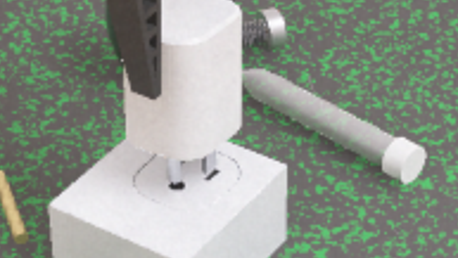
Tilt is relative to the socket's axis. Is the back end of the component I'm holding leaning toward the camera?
No.
